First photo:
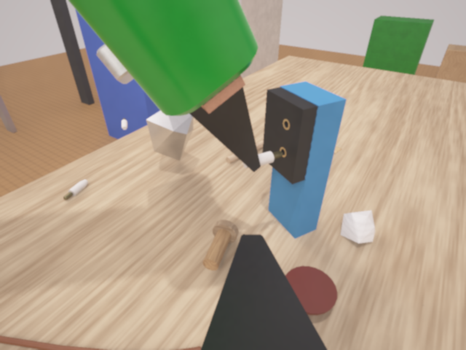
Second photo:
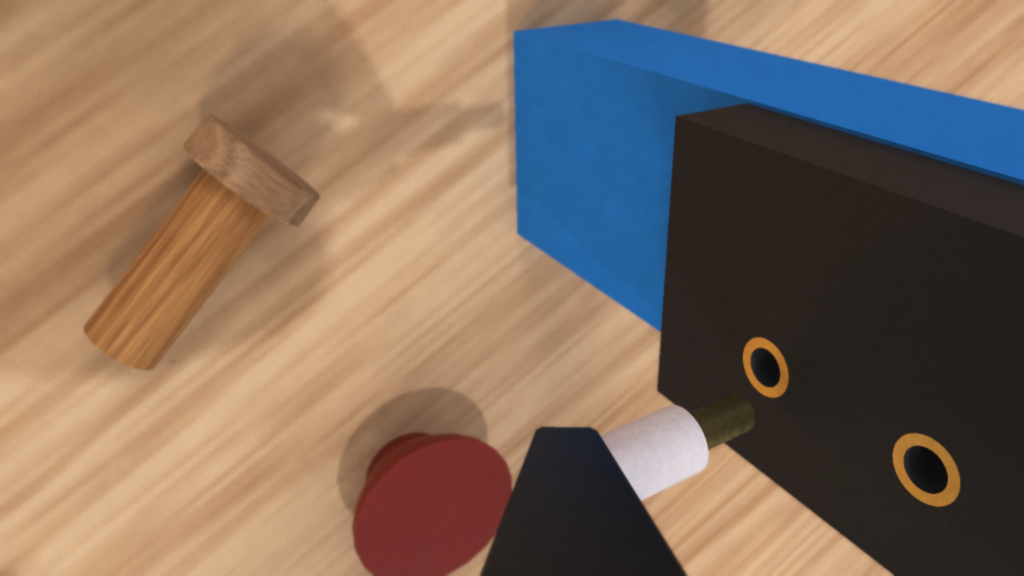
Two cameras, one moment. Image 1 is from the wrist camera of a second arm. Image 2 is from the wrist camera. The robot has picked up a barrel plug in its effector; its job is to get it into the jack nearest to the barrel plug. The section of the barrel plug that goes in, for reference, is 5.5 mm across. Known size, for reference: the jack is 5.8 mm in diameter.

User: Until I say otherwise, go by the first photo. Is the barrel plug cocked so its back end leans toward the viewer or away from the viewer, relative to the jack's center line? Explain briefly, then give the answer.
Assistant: If it were straight, the barrel plug would be seen about 57° from end-on
It's seen about 54° from end-on
Its back end leans 57 - 54 = 3° toward the viewer, so its tip points away from the viewer
=> Toward

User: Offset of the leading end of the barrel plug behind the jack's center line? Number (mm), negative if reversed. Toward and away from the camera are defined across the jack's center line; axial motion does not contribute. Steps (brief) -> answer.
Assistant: The first photo: tip at (281, 153), jack at (283, 152)
The second photo: tip at (744, 410), jack at (765, 367)
Let g be the gap along the axis, d the offset away from the first photo's camera, and s the offset downward in the first photo
s ≈ 1.0 mm
In the first photo it looks 1.8 mm out along the axis: 0.84 g + 0.55 d = 1.8
In the second photo it looks 4.5 mm across the axis (down is positive): -1.0 d - 0.07 s = 4.5
Solving: g = 5.1 mm, d = -4.6 mm
=> -4.6
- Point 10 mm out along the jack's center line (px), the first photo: (273, 155)
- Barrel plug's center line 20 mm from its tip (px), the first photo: (261, 159)
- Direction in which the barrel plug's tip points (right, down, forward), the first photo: [0.86, -0.25, 0.43]
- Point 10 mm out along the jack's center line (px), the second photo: (710, 387)
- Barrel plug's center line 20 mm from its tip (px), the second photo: (629, 463)
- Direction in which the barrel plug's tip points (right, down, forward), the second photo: [0.85, -0.28, 0.44]
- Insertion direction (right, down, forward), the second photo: [0.88, -0.23, 0.42]
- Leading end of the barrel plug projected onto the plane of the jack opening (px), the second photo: (771, 399)
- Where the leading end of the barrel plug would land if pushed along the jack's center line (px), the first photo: (286, 152)
